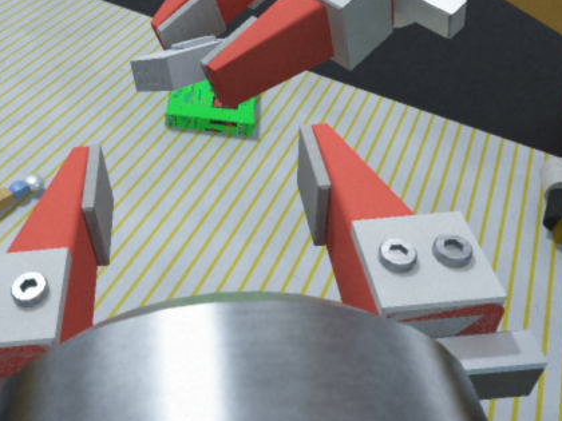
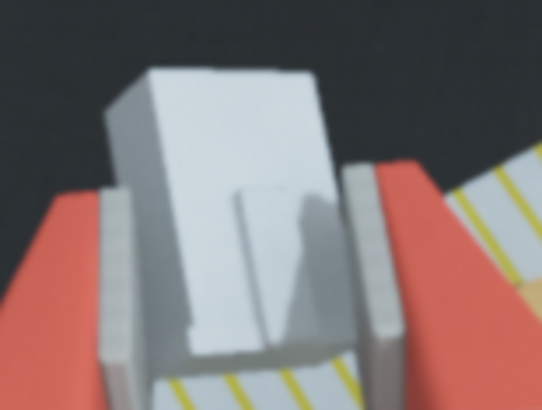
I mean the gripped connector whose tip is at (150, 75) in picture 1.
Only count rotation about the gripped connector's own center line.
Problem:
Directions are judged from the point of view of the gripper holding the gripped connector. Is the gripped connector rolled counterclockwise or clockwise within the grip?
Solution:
Clockwise
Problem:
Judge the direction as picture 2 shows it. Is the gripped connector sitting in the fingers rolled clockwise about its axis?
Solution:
Yes
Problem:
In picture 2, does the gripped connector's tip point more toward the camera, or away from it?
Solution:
Away
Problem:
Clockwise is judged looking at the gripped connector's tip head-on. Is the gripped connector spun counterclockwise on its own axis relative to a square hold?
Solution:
Yes
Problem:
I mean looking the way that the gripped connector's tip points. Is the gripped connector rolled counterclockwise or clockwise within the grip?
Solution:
Clockwise
